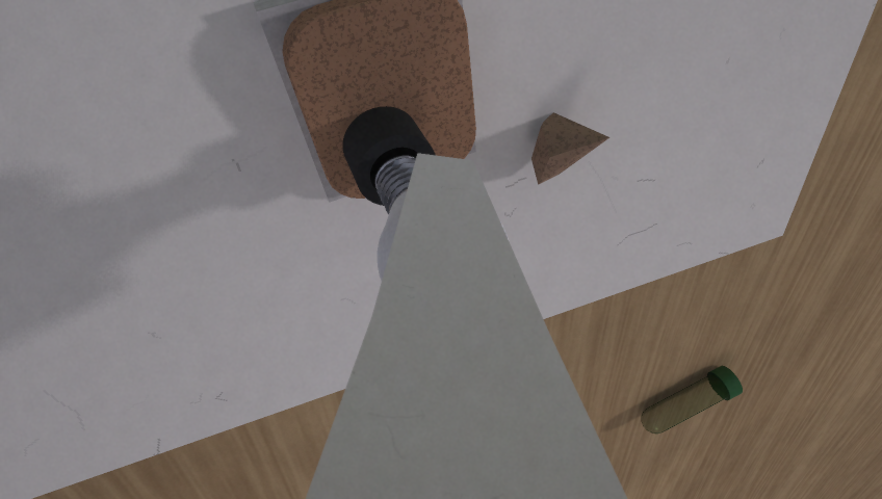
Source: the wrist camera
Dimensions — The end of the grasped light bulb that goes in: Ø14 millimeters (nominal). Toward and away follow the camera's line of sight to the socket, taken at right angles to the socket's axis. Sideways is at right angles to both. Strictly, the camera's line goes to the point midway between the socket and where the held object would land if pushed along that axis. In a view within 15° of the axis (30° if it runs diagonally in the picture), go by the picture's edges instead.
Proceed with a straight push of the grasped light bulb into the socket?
Yes. It's lined up and straight, so slide it straight in.
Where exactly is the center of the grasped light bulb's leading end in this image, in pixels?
(399, 177)
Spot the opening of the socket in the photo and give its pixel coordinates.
(397, 172)
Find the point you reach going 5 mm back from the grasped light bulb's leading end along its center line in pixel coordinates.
(405, 188)
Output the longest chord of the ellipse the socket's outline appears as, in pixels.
57 px
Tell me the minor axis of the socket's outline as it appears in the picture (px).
45 px
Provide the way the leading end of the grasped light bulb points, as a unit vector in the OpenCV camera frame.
[-0.36, -0.65, 0.67]
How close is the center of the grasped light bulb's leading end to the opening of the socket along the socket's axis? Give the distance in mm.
2.2 mm
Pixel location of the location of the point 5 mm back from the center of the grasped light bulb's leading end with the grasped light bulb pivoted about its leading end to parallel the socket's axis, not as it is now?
(405, 188)
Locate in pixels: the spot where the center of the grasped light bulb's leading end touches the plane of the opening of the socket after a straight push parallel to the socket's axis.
(397, 172)
